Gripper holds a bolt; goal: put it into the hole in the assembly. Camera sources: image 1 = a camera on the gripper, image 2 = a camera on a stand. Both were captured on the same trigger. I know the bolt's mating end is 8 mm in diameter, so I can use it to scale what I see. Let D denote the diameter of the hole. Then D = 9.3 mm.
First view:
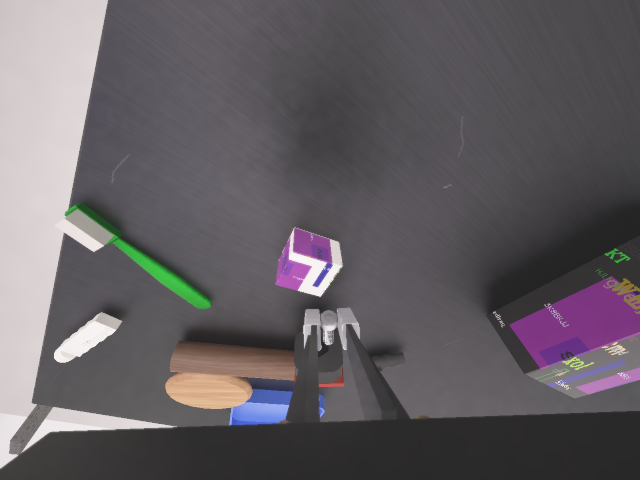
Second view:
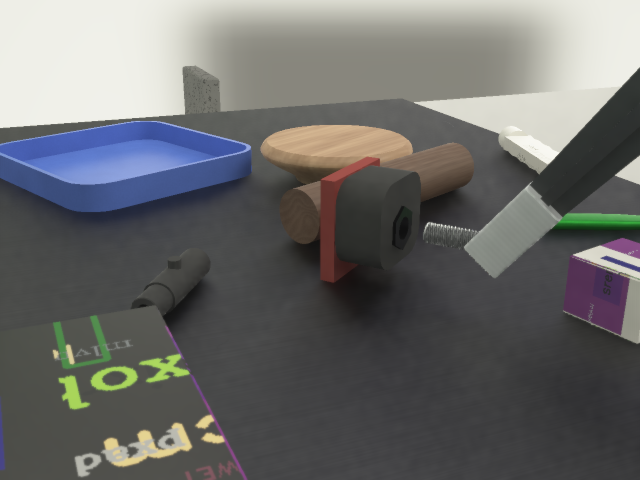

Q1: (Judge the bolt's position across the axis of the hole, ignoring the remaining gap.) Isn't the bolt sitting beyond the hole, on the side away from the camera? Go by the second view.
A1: No

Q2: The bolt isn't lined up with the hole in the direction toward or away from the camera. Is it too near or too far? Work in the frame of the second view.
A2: Too near

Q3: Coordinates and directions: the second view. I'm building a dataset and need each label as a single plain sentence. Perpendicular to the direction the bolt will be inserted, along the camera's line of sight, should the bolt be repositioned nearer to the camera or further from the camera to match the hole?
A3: It should be repositioned further from the camera.
